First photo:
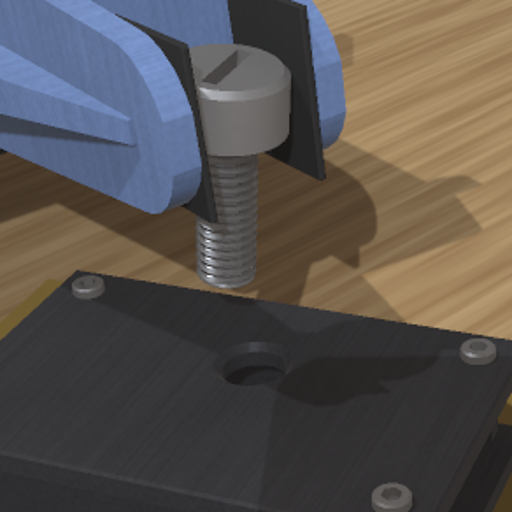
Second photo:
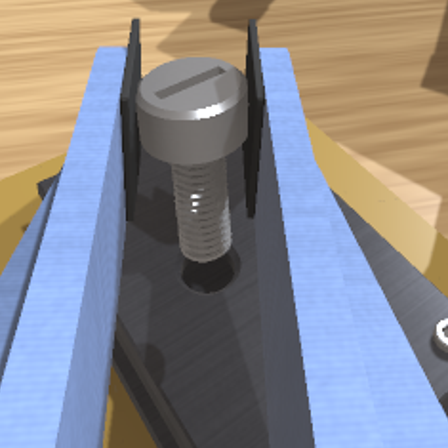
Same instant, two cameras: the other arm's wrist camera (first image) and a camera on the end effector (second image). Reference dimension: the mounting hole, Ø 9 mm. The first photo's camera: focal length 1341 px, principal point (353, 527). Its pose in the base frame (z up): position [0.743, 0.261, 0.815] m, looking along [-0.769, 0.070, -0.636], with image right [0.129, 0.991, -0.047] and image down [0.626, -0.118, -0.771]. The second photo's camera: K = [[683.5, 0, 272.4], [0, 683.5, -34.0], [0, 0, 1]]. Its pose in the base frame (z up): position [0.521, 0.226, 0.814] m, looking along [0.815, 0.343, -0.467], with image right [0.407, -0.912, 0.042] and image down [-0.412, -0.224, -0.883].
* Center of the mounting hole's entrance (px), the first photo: (253, 363)
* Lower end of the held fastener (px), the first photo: (226, 274)
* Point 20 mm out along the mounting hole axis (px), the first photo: (238, 228)
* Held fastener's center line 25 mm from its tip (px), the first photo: (227, 92)
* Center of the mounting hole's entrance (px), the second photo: (207, 265)
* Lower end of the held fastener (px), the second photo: (205, 243)
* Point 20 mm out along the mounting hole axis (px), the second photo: (207, 175)
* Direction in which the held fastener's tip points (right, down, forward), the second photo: [0.03, 0.92, 0.38]
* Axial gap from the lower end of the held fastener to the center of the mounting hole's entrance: 11.3 mm
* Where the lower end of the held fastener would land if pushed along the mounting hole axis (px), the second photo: (206, 292)
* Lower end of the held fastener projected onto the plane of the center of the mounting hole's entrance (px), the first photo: (235, 347)

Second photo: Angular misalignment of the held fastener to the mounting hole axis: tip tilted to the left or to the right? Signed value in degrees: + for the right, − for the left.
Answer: +3.8

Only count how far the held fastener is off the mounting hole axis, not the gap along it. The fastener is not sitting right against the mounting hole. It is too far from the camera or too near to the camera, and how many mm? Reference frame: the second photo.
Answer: Too near to the camera, by 5.1 mm.

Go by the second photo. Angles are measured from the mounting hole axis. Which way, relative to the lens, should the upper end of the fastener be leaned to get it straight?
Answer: Toward the lens

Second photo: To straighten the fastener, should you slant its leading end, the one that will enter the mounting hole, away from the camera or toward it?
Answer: away
